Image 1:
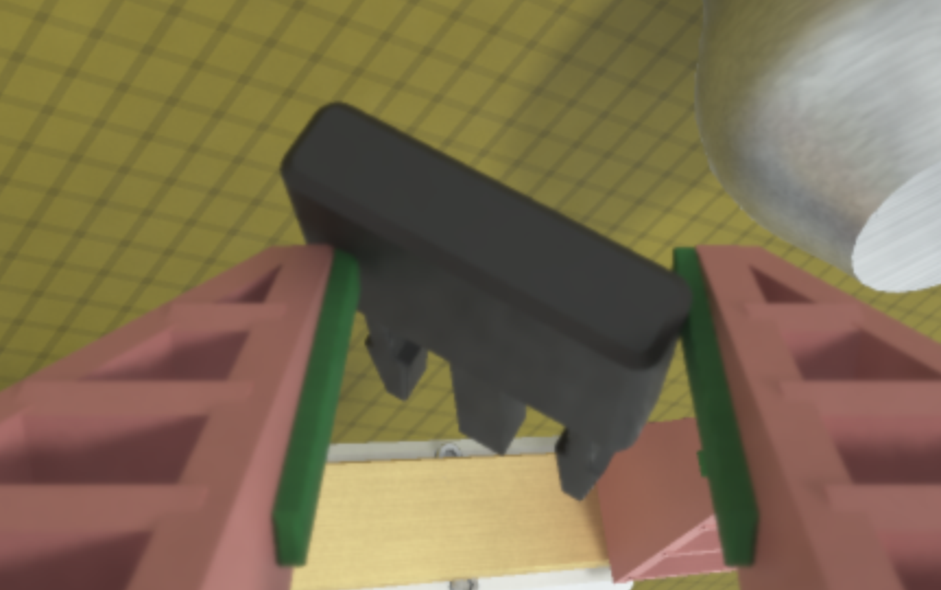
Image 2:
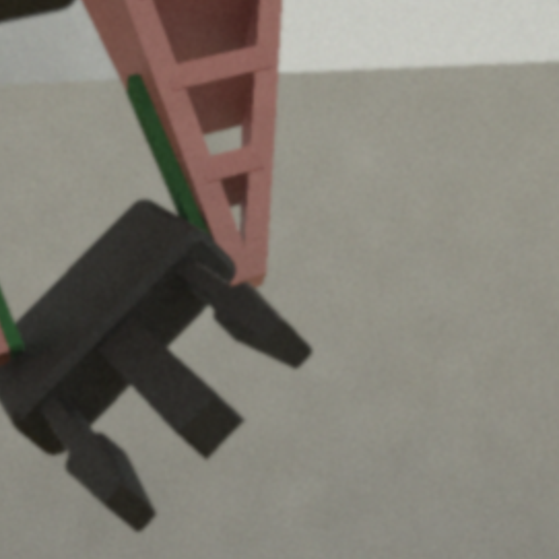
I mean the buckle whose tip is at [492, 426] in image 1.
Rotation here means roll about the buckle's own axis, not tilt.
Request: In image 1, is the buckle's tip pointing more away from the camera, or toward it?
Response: away
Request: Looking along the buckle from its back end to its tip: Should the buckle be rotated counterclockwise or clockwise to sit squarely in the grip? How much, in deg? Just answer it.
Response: 30° counterclockwise
